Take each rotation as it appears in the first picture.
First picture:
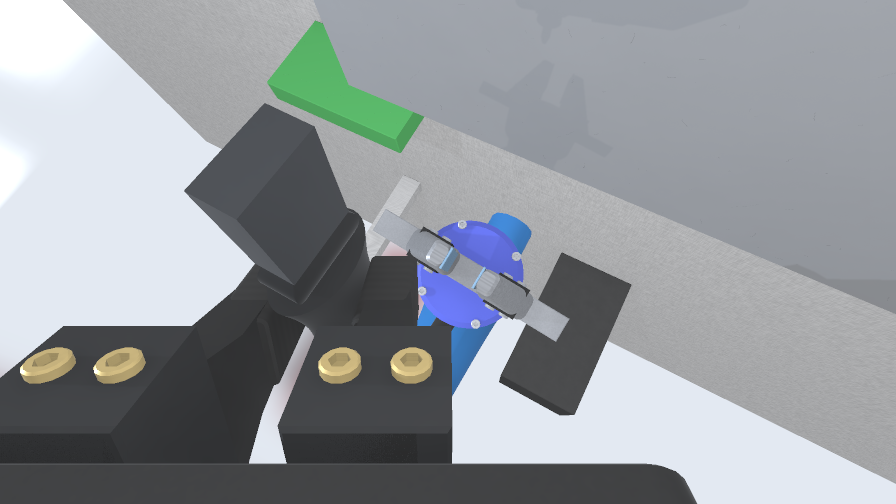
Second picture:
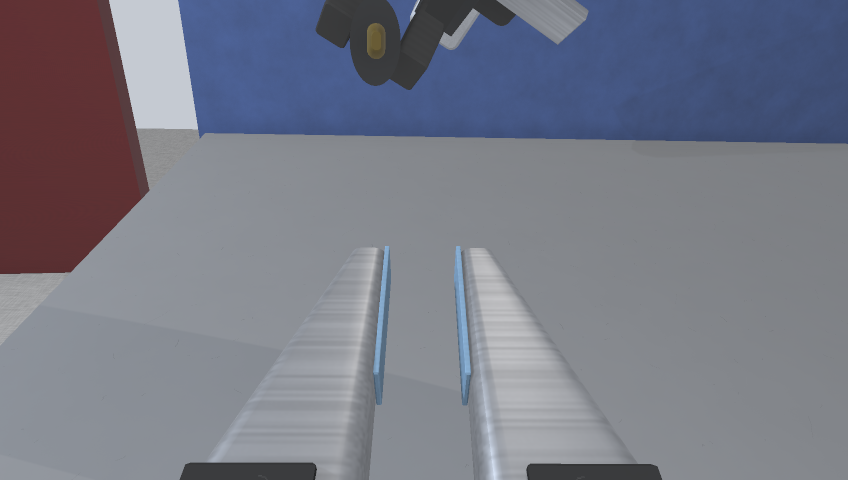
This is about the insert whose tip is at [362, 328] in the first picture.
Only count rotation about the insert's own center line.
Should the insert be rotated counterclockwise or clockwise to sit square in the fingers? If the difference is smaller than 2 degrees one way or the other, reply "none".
counterclockwise
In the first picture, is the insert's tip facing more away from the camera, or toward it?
away
